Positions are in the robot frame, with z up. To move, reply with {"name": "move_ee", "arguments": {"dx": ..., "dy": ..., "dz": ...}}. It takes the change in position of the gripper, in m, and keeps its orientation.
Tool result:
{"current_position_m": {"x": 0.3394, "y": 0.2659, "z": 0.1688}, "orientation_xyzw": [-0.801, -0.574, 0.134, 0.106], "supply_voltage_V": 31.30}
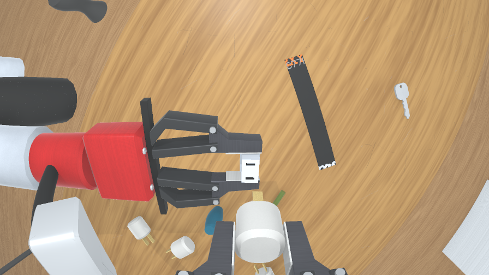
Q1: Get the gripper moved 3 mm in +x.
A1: {"name": "move_ee", "arguments": {"dx": 0.0030, "dy": 0.0000, "dz": 0.0000}}
